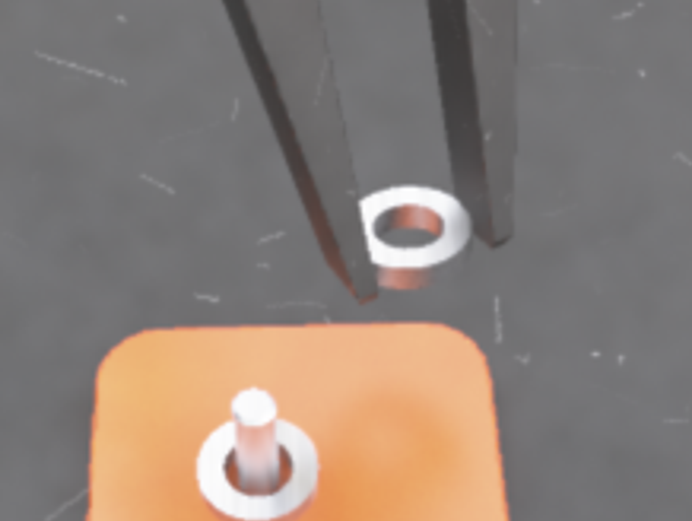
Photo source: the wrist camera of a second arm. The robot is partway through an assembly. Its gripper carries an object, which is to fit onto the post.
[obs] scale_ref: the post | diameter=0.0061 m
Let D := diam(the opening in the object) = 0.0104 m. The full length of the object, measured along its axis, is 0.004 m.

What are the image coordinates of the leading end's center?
(408, 249)

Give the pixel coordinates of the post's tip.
(253, 404)

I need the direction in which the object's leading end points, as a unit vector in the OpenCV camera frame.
[0.04, 0.65, 0.76]

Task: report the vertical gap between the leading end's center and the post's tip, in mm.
4.4 mm

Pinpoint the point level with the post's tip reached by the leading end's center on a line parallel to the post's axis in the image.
(406, 269)

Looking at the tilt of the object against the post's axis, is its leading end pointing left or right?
right

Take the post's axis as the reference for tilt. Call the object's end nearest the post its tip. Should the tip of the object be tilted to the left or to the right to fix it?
The tip should be tilted to the left.

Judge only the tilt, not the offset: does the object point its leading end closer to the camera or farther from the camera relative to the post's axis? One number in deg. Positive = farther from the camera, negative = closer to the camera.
-10

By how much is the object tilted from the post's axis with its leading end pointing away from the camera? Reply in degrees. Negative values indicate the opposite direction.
-10

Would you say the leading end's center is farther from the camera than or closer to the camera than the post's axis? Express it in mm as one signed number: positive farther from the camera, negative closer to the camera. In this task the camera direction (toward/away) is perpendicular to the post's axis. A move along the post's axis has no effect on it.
24.1

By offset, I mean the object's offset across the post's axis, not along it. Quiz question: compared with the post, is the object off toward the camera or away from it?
Away from it
